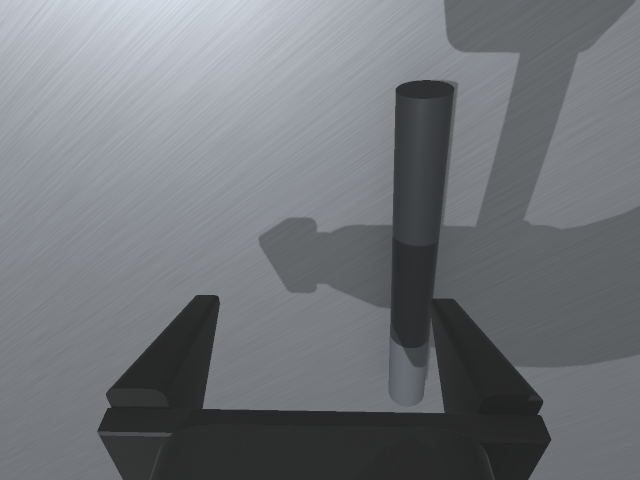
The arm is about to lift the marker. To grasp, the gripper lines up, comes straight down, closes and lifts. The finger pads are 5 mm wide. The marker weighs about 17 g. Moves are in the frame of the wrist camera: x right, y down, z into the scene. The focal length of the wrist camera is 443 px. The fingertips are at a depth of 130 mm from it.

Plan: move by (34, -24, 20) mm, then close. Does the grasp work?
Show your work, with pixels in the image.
Open fingertips: (331, 221) and (514, 223)
Their height above the table: 8 mm
Way in: clear.
The fingers overlap it by 8 mm from their tips.
Width at the pads: 15 mm
Once gripped, the pads press on it head-on.
Weight: about 17 g
Center of mass: (413, 278), 25 mm horizontally from the middle of where it's gripped
The pads can hold that.
Answer: Yes.

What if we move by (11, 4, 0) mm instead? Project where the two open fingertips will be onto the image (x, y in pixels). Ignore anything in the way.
(256, 315) and (467, 318)

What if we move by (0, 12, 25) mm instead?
(234, 324) and (411, 326)
